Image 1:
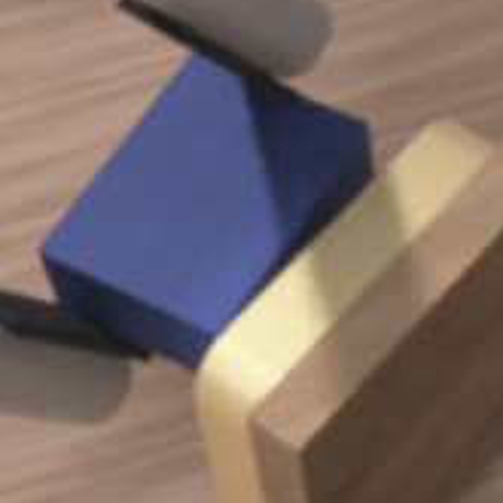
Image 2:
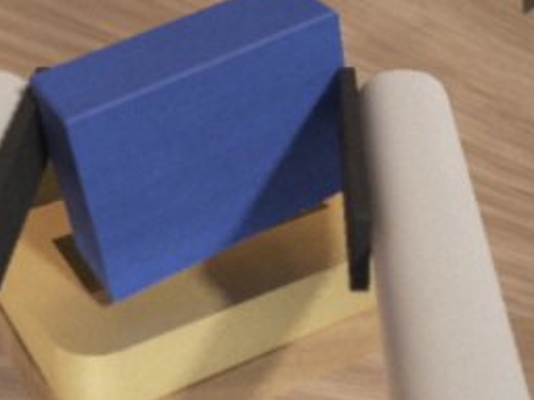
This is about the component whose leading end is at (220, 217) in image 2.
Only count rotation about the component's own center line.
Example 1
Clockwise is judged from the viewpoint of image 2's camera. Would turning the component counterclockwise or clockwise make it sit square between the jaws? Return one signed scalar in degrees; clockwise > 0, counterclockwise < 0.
31

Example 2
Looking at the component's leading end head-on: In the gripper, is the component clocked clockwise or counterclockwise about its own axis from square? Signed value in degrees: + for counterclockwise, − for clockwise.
-31

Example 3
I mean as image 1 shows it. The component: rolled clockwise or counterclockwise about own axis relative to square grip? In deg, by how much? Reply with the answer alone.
31 degrees clockwise
